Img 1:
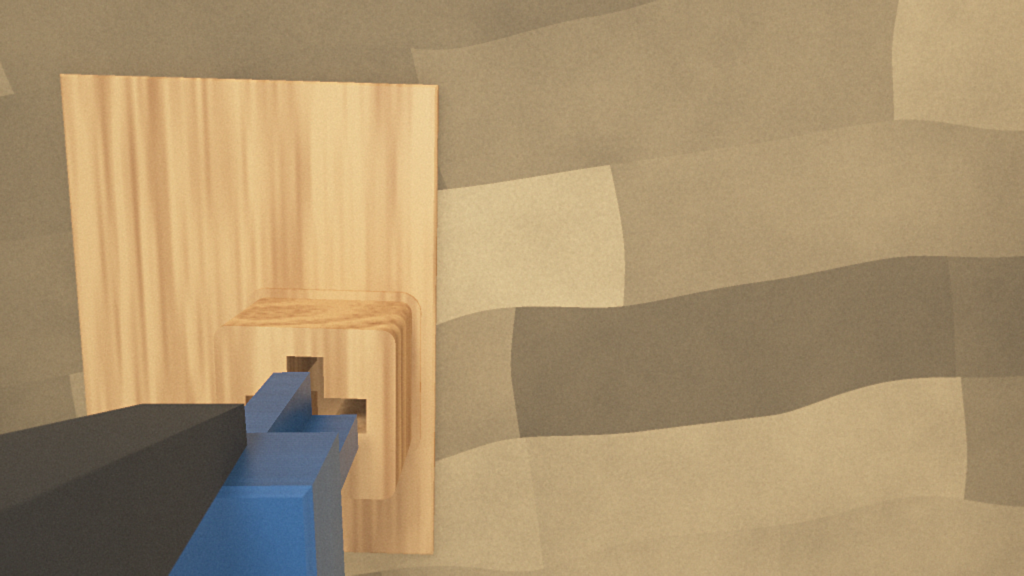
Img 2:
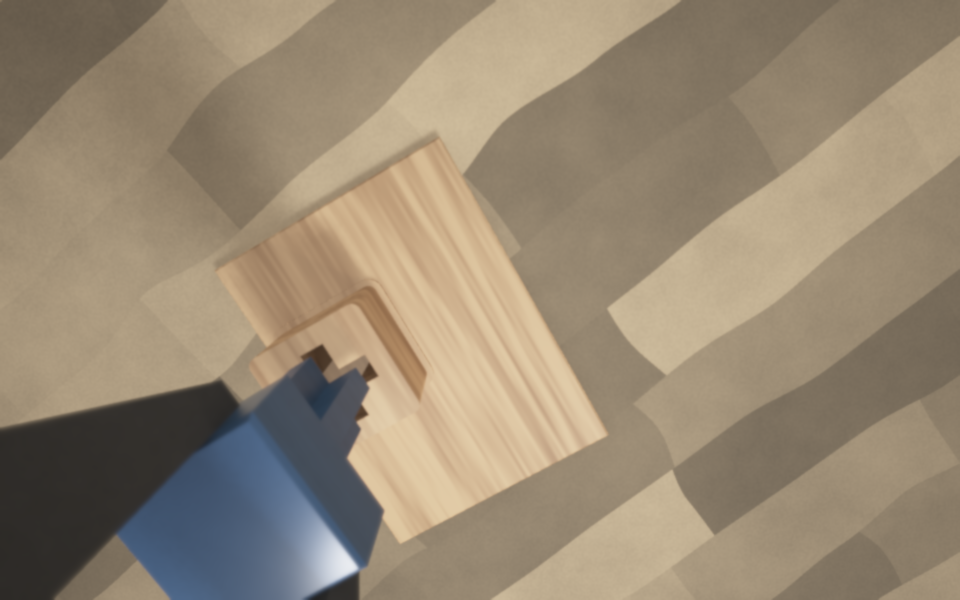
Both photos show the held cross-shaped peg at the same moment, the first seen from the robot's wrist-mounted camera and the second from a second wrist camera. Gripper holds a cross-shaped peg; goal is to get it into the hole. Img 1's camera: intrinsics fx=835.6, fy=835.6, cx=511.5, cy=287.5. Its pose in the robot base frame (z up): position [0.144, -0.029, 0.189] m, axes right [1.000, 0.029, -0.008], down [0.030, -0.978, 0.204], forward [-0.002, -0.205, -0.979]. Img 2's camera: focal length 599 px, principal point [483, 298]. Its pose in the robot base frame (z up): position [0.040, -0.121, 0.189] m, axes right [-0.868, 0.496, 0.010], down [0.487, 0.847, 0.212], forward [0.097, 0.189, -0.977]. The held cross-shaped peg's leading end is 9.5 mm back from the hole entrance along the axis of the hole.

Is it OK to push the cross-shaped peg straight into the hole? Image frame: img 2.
Yes. It's lined up and straight, so slide it straight in.
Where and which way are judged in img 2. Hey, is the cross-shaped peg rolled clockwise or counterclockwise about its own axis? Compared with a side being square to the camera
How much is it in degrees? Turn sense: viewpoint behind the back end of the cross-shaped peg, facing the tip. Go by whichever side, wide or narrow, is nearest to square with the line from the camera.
Clockwise, 23°
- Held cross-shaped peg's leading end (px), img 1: [295, 431]
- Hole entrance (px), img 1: [306, 414]
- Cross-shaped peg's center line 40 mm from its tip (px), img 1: [229, 537]
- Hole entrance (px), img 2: [335, 386]
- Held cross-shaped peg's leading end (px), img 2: [326, 399]
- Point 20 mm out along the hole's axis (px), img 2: [316, 415]
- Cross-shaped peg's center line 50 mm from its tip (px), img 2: [251, 507]
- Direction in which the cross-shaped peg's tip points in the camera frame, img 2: [0.01, -0.23, 0.97]
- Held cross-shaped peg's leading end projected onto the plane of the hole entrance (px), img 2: [334, 386]
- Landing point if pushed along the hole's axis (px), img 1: [307, 414]
